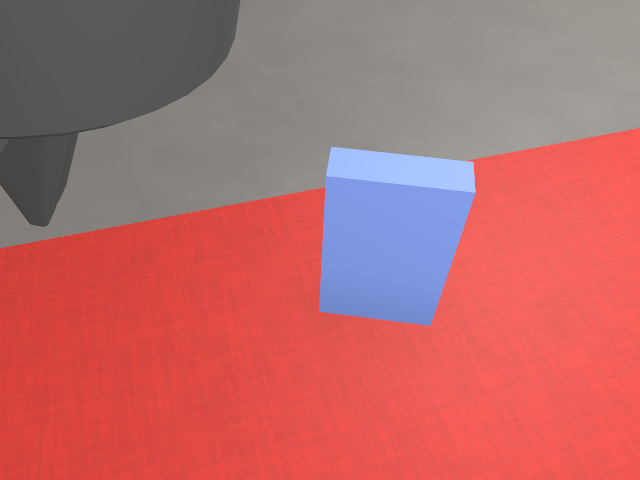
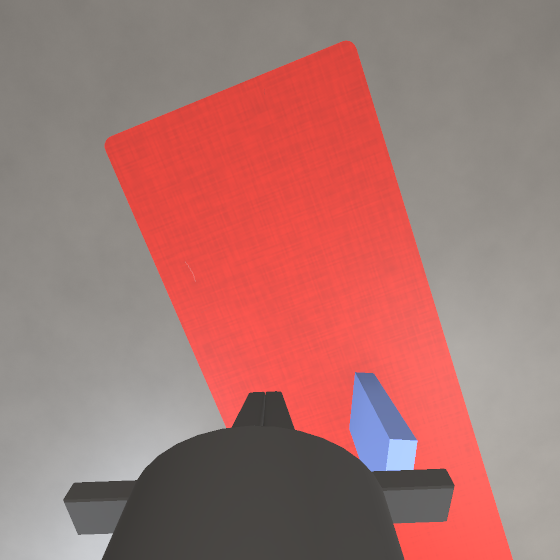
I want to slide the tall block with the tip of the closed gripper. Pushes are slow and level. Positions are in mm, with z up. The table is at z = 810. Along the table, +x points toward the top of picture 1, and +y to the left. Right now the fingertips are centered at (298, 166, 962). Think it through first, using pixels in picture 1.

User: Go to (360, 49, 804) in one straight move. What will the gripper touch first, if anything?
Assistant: Path of the gripper's tip: (48, 204) to (417, 335)
Height above the table: 152 mm to -6 mm
After 127 mm, the body of the gripper hits the tall block at (382, 153).
Answer: The tall block
